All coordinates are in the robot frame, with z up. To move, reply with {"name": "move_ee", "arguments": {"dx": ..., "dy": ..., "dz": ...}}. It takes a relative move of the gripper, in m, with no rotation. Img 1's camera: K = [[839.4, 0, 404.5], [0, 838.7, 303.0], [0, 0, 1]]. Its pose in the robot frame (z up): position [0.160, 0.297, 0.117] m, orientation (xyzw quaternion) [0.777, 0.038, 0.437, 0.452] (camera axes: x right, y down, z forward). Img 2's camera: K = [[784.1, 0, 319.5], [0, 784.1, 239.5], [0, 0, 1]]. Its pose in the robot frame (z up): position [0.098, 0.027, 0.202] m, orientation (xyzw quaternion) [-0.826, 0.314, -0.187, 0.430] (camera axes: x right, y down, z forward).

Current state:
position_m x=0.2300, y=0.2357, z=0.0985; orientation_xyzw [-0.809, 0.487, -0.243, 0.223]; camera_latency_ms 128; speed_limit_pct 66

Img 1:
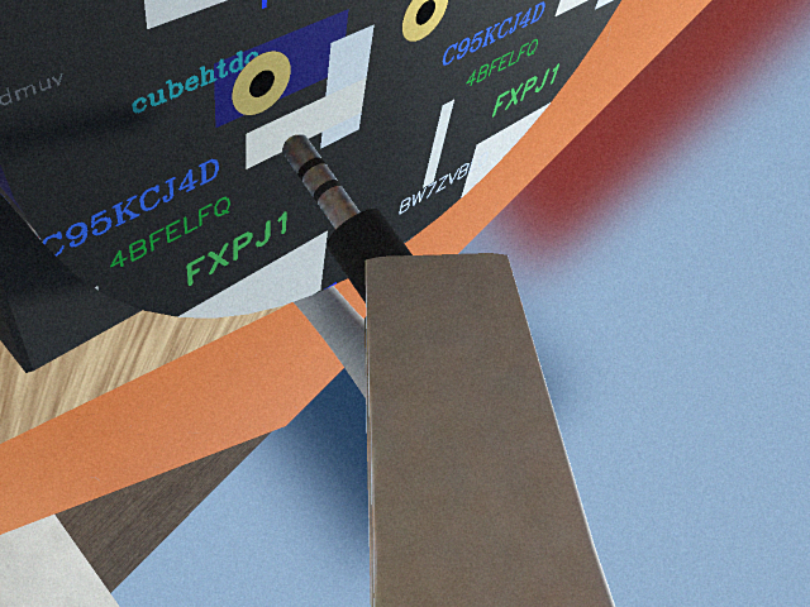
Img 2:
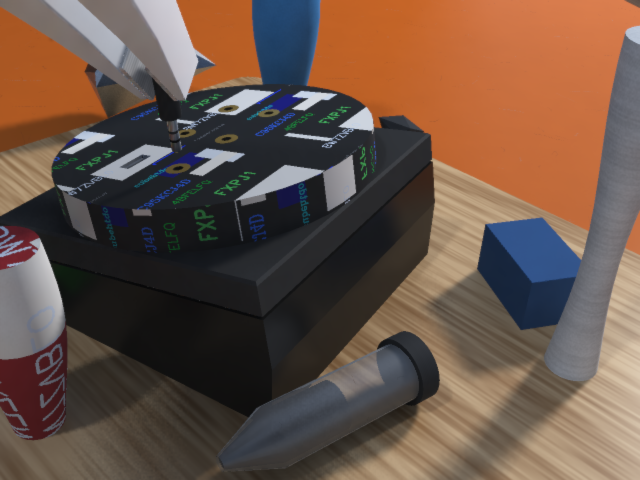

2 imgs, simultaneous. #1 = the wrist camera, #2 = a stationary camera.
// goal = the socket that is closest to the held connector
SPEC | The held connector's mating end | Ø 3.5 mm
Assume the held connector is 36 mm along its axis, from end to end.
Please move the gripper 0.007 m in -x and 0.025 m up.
{"name": "move_ee", "arguments": {"dx": -0.0070, "dy": 0.0000, "dz": 0.0250}}
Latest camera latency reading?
128 ms
